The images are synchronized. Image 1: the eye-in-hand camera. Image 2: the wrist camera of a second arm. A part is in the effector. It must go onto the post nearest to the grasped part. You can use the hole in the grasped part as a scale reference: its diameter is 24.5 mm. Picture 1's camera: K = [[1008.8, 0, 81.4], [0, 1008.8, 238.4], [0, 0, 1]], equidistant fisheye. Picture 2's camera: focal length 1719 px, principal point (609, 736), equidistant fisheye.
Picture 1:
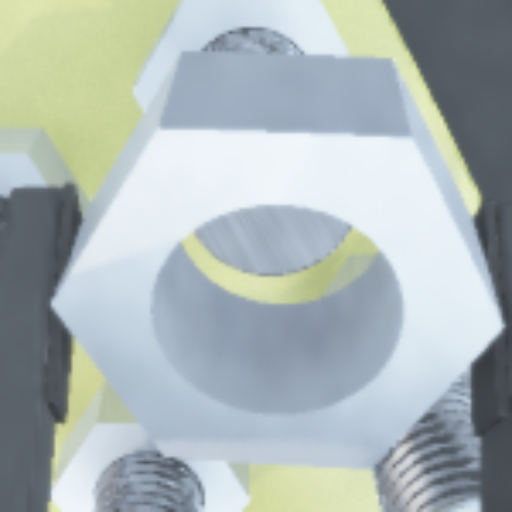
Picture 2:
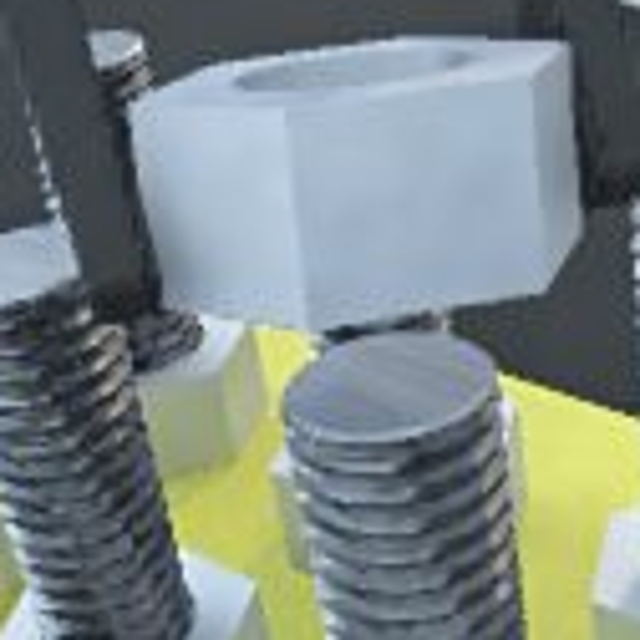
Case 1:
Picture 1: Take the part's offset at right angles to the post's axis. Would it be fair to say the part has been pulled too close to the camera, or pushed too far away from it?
pulled
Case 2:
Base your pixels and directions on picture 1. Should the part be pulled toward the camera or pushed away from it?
pushed
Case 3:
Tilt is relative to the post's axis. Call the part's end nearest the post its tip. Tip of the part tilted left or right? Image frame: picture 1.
Right
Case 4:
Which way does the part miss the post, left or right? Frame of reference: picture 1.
right
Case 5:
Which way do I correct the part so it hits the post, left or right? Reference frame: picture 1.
left
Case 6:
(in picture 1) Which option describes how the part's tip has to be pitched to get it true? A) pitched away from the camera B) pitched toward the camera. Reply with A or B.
A
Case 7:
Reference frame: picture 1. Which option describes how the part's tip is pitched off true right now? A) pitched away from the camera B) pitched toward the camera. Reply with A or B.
B
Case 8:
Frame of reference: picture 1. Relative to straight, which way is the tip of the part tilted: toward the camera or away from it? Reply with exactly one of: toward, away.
toward
